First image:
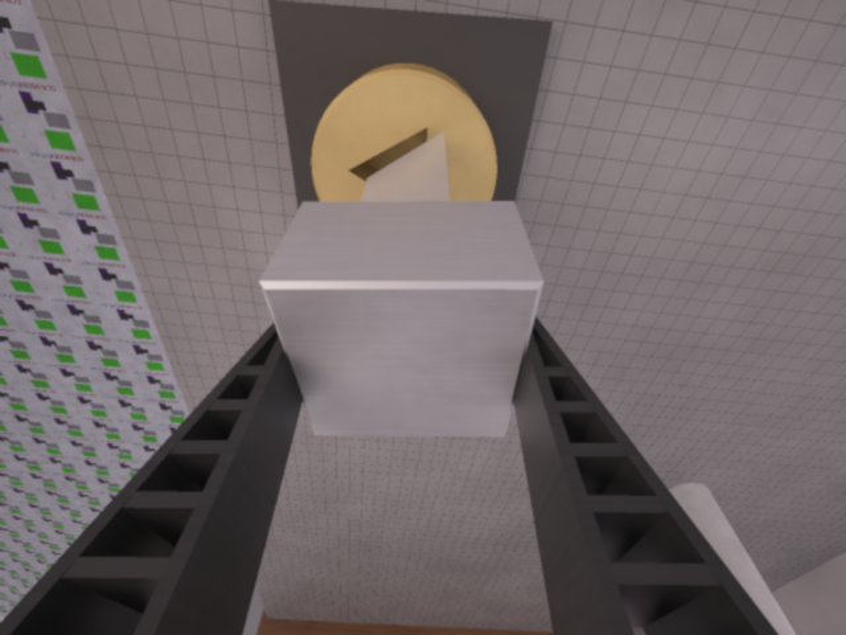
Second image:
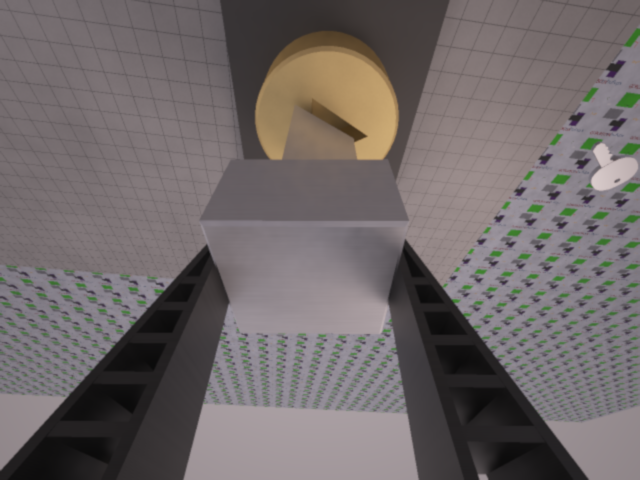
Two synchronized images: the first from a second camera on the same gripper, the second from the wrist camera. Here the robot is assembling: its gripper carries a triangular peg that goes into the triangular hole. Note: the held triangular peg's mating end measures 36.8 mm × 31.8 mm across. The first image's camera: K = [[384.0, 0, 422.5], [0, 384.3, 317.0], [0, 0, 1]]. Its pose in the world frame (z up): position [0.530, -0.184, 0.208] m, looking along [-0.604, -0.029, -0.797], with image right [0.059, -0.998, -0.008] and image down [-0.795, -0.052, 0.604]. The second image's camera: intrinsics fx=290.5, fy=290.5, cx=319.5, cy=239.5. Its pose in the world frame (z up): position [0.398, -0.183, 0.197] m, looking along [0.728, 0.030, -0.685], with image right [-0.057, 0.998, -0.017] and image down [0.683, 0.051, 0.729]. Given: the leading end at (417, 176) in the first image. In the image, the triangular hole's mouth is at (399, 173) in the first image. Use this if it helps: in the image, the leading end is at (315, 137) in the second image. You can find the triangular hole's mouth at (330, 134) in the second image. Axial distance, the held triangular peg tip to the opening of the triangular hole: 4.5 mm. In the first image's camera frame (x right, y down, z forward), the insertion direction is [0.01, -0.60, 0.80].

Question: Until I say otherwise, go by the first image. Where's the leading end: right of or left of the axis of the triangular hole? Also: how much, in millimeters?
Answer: 7.9 mm right

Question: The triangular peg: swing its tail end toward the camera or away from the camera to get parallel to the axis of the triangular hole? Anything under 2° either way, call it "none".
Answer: toward

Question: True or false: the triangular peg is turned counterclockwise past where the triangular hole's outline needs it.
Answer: True

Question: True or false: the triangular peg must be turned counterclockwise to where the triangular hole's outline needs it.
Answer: False
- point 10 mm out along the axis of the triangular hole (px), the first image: (397, 181)
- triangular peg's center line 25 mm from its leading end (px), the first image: (416, 203)
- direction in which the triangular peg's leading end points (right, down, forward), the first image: [0.01, -0.67, 0.74]
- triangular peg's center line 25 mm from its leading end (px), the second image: (314, 158)
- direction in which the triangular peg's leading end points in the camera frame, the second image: [0.01, -0.67, 0.74]
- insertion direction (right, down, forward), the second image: [0.02, -0.73, 0.68]
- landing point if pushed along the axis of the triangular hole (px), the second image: (316, 134)
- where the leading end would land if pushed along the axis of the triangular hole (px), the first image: (417, 173)

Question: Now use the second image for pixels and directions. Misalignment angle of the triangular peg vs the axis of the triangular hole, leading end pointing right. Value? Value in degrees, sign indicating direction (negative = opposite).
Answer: 0
